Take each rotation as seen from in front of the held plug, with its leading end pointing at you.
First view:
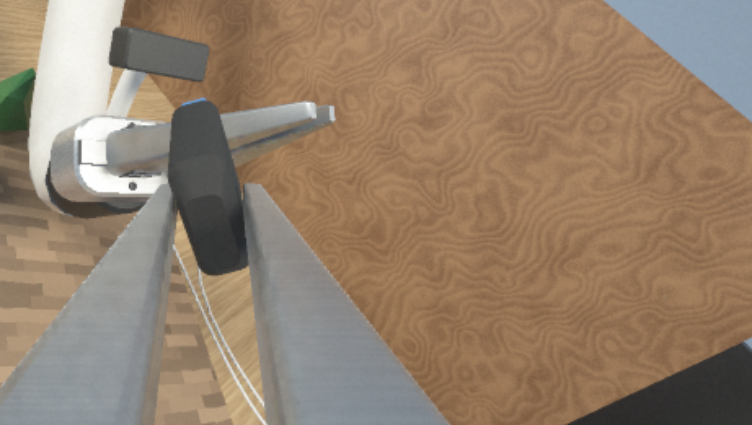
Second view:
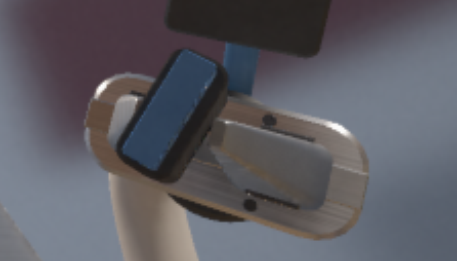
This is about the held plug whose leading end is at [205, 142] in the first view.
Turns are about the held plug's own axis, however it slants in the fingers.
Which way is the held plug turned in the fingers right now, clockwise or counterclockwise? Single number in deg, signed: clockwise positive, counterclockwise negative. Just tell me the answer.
+16
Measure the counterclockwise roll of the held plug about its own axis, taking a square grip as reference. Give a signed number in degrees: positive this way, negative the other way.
-16
